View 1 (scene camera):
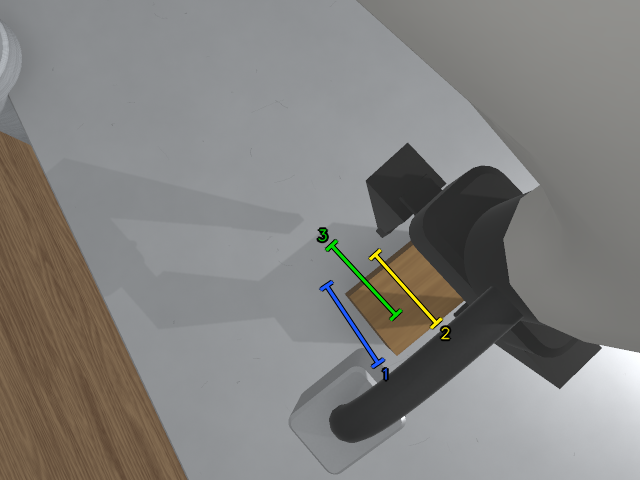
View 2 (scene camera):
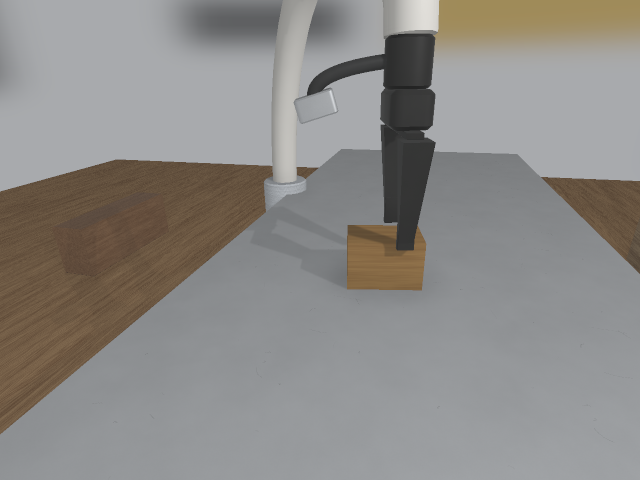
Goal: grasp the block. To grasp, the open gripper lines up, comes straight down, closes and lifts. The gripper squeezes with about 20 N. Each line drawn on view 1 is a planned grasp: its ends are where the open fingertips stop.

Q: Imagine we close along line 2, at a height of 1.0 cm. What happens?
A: It's held firmly, and lifts cleanly.
